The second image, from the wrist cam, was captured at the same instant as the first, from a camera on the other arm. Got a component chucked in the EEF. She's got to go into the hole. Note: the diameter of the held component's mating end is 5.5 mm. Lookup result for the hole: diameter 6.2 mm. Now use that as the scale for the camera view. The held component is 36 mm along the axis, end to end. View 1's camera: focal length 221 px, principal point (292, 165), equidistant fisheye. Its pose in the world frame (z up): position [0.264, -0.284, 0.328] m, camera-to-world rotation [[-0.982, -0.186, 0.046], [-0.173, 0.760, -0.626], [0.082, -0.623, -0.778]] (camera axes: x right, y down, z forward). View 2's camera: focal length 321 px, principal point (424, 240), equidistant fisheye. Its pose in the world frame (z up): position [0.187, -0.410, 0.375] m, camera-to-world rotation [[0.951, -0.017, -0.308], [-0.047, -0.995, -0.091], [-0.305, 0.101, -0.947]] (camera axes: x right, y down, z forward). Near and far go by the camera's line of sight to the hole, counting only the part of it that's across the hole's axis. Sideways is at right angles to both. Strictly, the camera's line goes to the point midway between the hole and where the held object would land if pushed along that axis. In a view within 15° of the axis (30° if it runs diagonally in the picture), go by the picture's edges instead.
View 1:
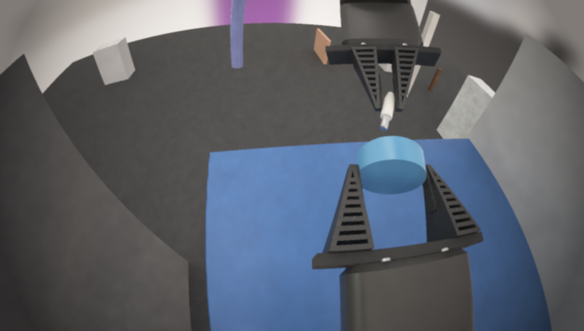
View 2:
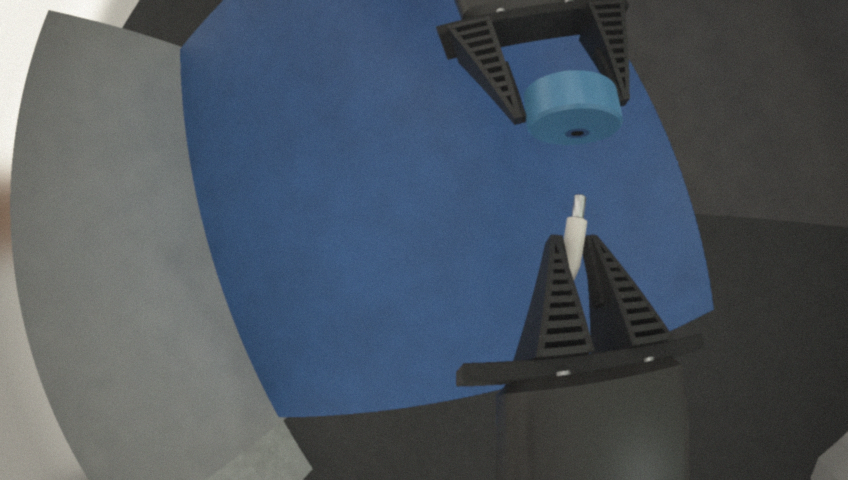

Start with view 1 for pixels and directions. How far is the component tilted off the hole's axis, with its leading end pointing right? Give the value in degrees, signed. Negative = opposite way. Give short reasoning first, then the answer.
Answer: Leading end at (383, 128)
30 mm back along its center line: (389, 99)
If it were straight, that would be at (380, 100)
The difference has a component of 8.9 px right
At about 1.23 px/mm, that's 8.9 / 1.23 = 7.2 mm
Its back end leans asin(7.2 / 30) = 14° that way, so its leading end points left
So: -14
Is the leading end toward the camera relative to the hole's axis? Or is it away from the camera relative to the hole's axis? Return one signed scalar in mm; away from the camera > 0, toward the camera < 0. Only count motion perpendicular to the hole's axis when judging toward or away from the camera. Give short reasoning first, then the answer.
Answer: View 1: leading end at (383, 128), hole at (384, 160)
View 2: leading end at (580, 195), hole at (577, 133)
Let g be the gap along the axis, d the offset away from view 1's camera, and s the offset to the right in view 1
s ≈ 0.7 mm
In view 1 it looks 22.2 mm out along the axis: 0.84 g - 0.54 d = 22.2
In view 2 it looks 25.9 mm out along the axis: 0.93 g + 0.3 d - 0.22 s = 25.9
Solving: g = 27.5 mm, d = 1.6 mm
So: 1.6
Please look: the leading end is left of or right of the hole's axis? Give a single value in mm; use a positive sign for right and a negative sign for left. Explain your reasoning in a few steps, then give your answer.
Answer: Leading end at (383, 128), hole at (384, 160)
Gap along the axis ≈ 27.4 mm
Pushed straight in, it lands at (385, 161)
Its miss has a component of 1.0 px right
Scale that way ≈ 1.53 px/mm
Offset = 1.0 / 1.53 = 0.7 mm
So: 0.7
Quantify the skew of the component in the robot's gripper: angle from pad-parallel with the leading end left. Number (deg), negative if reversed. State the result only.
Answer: 14
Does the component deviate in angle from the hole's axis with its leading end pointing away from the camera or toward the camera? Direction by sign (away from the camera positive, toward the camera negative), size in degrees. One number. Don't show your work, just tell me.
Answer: 1
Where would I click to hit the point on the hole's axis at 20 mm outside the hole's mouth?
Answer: (383, 135)
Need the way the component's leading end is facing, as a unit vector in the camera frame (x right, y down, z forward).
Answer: [-0.39, 0.85, -0.36]
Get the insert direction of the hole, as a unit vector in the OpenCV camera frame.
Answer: [-0.18, 0.85, -0.49]
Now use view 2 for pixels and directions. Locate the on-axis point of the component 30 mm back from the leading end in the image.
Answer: (569, 265)
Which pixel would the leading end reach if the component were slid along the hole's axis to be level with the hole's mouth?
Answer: (574, 134)
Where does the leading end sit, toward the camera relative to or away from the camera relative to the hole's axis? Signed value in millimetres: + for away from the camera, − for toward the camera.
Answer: 0.9
